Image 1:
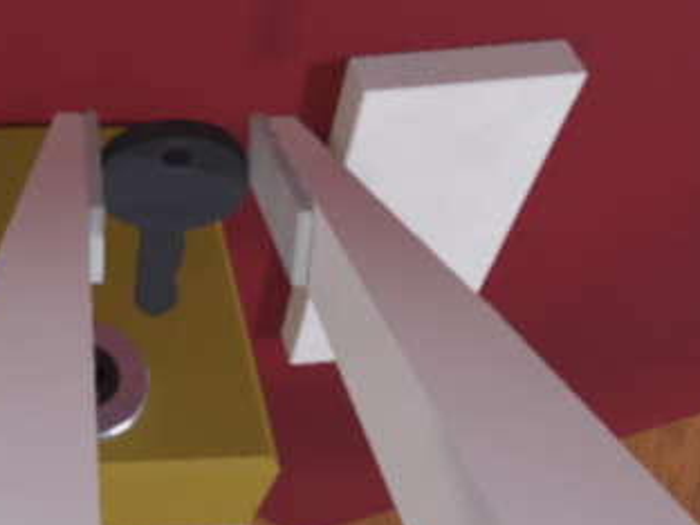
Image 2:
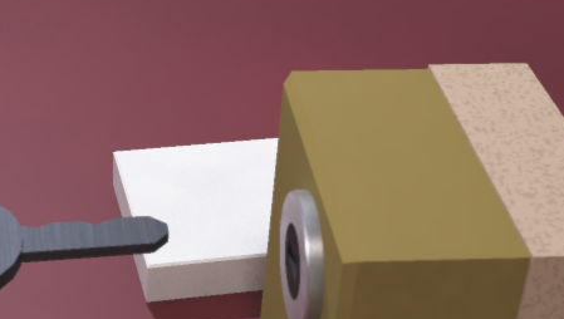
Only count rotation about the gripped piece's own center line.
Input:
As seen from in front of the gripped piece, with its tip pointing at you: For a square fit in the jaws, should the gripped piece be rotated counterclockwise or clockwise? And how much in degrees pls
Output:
0 degrees

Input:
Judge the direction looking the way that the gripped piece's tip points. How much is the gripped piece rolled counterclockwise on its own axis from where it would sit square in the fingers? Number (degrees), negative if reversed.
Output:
0
